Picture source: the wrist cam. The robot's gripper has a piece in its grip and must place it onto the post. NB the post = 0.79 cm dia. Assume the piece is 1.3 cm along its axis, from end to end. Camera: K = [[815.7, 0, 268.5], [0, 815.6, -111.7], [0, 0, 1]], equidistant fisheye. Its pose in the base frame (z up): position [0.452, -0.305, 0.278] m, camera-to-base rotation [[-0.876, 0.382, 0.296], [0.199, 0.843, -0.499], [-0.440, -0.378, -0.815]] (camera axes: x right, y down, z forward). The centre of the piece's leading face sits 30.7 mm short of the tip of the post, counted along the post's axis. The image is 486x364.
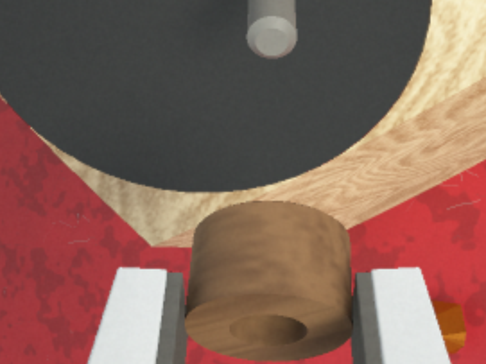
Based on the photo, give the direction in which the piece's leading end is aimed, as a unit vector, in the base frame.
[0.00, -0.88, -0.47]
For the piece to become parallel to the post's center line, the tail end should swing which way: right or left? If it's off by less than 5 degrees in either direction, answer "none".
none
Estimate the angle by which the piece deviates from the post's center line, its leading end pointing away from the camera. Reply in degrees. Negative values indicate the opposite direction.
-13
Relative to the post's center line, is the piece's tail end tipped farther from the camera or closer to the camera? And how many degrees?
13 degrees farther
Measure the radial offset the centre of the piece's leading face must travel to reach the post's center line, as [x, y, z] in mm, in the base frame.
[-6.0, -7.8, 8.3]
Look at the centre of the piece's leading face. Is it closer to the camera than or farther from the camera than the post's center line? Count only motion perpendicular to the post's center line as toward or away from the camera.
farther
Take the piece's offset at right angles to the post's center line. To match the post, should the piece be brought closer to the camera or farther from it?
Closer
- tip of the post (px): [271, 42]
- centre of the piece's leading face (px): [271, 241]
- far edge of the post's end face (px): [271, 55]
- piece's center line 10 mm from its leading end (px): [269, 306]
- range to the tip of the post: 12.8 cm
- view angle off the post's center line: 32 degrees
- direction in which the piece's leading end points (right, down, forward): [0.03, -0.56, 0.83]
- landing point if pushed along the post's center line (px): [271, 107]
